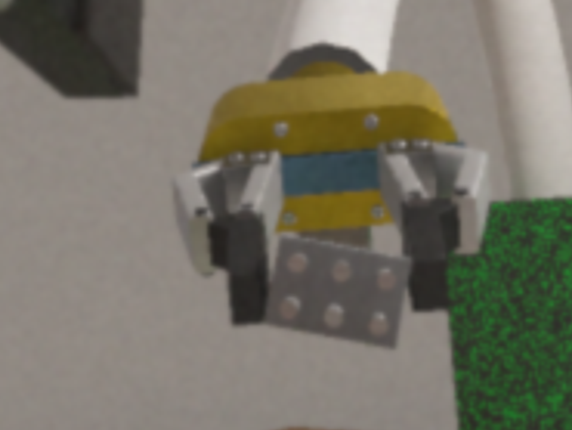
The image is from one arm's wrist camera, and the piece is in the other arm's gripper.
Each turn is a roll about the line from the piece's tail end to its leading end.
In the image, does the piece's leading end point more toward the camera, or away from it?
toward

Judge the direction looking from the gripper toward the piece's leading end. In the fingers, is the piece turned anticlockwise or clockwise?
anticlockwise
